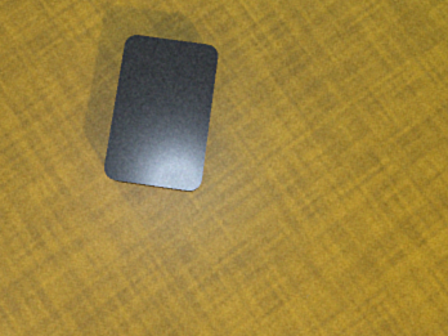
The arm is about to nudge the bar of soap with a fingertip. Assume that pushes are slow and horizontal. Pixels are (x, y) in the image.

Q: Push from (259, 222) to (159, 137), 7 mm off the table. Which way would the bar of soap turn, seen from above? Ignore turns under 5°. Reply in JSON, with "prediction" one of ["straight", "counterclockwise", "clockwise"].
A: {"prediction": "clockwise"}
